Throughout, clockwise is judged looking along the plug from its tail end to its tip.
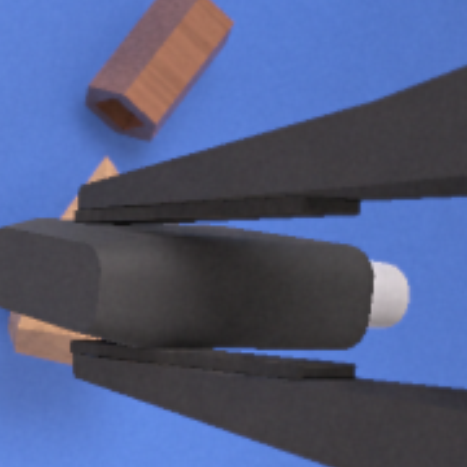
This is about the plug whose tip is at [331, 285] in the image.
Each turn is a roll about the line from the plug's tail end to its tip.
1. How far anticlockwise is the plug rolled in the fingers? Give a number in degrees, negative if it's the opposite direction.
-7
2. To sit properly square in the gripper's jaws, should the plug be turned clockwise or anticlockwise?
Anticlockwise
